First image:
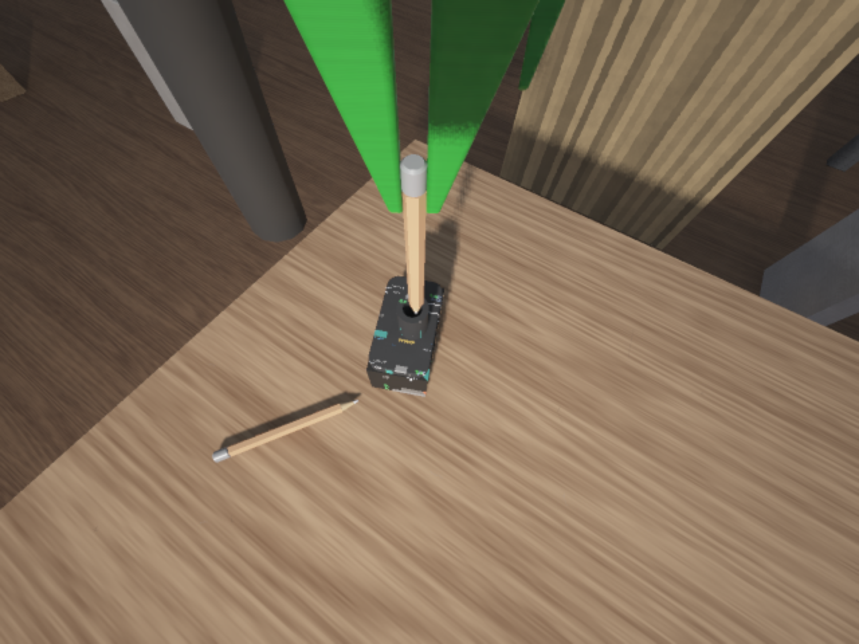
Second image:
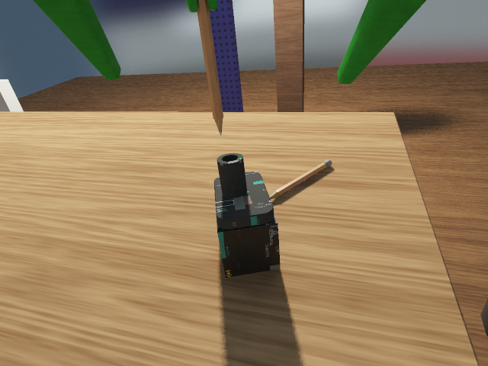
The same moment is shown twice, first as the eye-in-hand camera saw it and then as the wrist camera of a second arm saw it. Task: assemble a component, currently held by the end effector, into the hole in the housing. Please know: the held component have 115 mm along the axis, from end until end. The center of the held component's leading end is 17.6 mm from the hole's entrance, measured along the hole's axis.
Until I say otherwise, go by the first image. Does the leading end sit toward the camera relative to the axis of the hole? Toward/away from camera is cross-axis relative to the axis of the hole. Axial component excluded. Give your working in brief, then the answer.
The first image: leading end at [416, 312], hole at [412, 308]
The second image: leading end at [220, 135], hole at [229, 158]
Let g be the gap along the axis, d the offset away from the first image's camera, and s the offset to the right in the first image
s ≈ 2.3 mm
In the first image it looks -2.9 mm out along the axis: 0.43 g + 0.9 d - 0.01 s = -2.9
In the second image it looks 20.3 mm out along the axis: 0.93 g - 0.36 d - 0.09 s = 20.3
Solving: g = 17.6 mm, d = -11.6 mm
Answer: Yes
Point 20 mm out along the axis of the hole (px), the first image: [412, 294]
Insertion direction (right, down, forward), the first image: [-0.03, 0.39, 0.92]
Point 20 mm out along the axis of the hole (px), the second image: [226, 135]
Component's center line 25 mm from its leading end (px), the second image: [216, 106]
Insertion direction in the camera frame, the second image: [0.11, 0.89, 0.45]
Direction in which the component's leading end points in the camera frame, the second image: [0.10, 0.89, 0.45]
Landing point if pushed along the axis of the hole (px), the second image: [223, 154]
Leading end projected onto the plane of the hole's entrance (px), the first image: [416, 323]
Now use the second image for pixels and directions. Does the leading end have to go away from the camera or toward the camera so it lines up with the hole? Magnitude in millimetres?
10.8 mm toward
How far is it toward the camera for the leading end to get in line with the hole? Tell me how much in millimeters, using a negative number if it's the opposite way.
10.8
